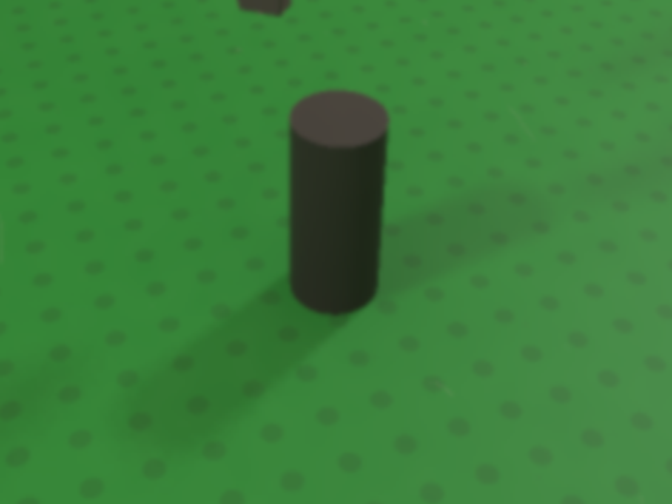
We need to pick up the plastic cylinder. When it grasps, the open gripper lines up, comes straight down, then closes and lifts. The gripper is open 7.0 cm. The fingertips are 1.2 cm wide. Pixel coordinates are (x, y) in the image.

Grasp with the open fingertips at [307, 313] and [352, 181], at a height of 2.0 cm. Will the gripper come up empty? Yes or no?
No
